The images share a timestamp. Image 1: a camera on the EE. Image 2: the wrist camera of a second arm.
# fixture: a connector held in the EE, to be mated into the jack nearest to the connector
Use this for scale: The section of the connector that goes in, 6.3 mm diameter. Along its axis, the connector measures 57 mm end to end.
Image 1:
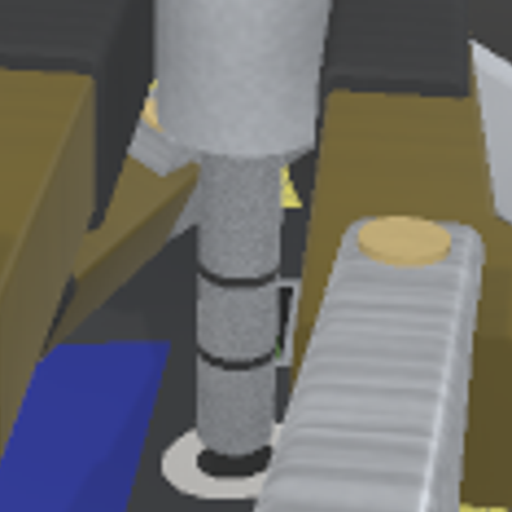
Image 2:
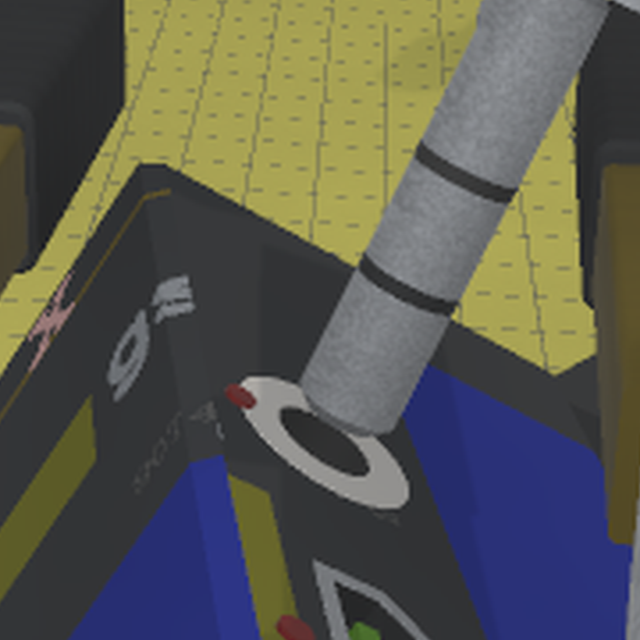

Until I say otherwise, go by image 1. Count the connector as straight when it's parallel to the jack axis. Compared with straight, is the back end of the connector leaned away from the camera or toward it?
Toward the camera
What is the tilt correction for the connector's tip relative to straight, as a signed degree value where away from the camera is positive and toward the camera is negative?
-6°
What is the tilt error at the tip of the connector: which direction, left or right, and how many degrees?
Left, 6°
